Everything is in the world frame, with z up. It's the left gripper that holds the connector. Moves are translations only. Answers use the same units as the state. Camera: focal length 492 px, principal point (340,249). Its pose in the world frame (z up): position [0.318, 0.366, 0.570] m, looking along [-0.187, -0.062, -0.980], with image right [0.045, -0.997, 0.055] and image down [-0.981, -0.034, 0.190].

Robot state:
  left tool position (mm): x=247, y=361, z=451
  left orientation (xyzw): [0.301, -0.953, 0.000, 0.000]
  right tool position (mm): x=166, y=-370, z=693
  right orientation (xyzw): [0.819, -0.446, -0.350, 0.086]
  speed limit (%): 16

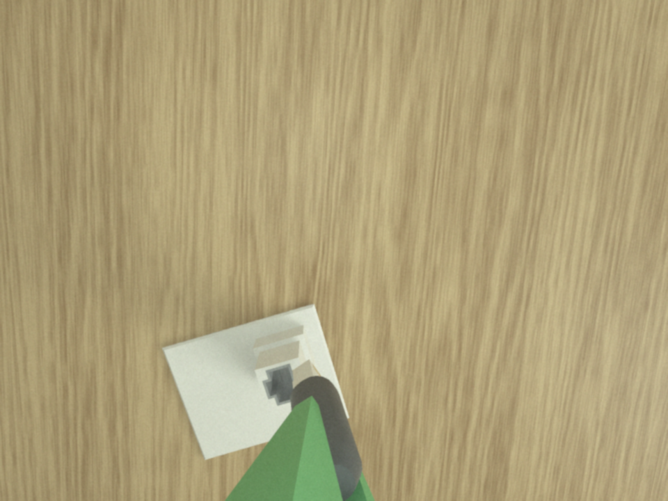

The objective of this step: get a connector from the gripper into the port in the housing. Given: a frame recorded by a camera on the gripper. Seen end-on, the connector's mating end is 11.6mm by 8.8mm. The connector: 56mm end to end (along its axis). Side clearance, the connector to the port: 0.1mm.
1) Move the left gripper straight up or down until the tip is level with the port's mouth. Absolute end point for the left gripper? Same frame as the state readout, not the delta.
x=247, y=361, z=443
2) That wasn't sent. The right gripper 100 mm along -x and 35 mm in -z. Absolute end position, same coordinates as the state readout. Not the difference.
x=66, y=-370, z=658
